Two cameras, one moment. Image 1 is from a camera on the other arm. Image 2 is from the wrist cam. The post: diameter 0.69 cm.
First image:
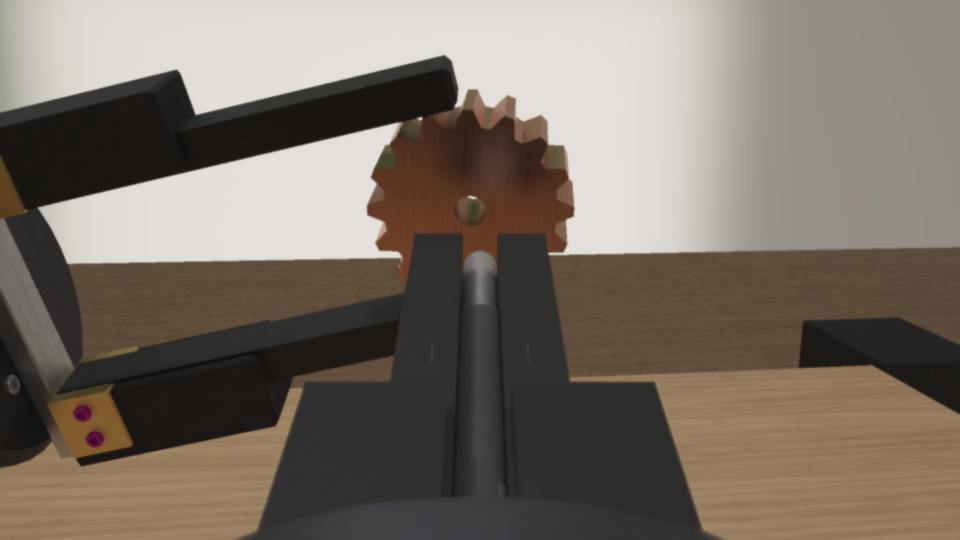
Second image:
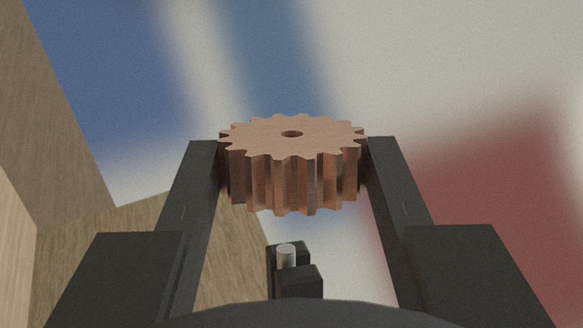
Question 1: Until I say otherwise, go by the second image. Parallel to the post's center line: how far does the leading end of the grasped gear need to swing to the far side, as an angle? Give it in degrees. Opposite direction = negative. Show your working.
Leading end at (292, 185)
10 mm back along its center line: (292, 157)
If it were straight, that would be at (292, 158)
The difference has a component of 0.7 px to the far side
At about 1.21 px/mm, that's 0.7 / 1.21 = 0.6 mm
Its back end leans asin(0.6 / 10) = 3° that way, so its leading end points to the near side
Final answer: 3
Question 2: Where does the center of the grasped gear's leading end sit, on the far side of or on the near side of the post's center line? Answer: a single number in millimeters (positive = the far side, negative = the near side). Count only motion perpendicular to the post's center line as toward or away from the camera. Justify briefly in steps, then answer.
The second image: leading end at (292, 185), post at (285, 248)
The first image: leading end at (469, 211), post at (480, 266)
Let g be the gap along the axis, d the offset away from the second image's camera, and s the offset to the right in the second image
s ≈ 3.0 mm
In the second image it looks 21.2 mm out along the axis: 0.84 g + 0.54 d = 21.2
In the first image it looks -2.4 mm across the axis (right is positive): 0.97 d - 0.22 s = -2.4
Solving: g = 26.4 mm, d = -1.8 mm
Final answer: -1.8
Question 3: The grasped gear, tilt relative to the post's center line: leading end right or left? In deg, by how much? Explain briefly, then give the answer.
Leading end at (292, 185)
10 mm back along its center line: (292, 157)
If it were straight, that would be at (292, 158)
The difference has a component of 0.2 px right
At about 3.0 px/mm, that's 0.2 / 3.0 = 0.1 mm
Its back end leans asin(0.1 / 10) = 1° that way, so its leading end points left
Final answer: 1° left
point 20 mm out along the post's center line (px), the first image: (480, 231)
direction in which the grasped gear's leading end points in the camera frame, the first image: [-0.06, 0.42, -0.90]
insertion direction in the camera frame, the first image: [0.00, 0.41, -0.91]
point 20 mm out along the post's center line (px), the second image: (284, 199)
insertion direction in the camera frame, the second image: [0.02, 0.91, 0.41]
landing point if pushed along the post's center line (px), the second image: (294, 250)
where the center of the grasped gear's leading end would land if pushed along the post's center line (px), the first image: (468, 255)
